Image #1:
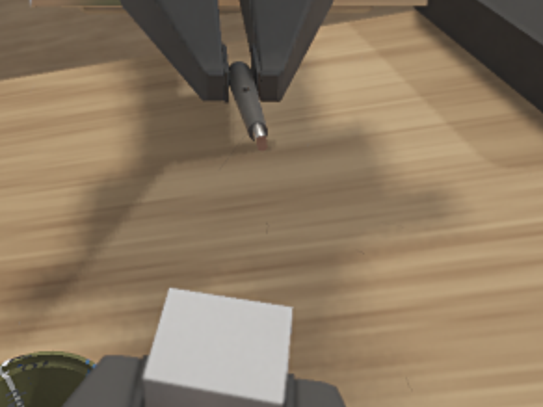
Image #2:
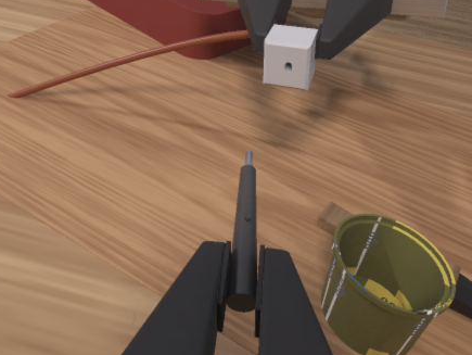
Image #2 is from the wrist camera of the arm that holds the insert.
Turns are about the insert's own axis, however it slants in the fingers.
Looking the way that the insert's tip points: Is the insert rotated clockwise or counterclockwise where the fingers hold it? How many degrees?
9° clockwise

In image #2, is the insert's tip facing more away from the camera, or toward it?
away
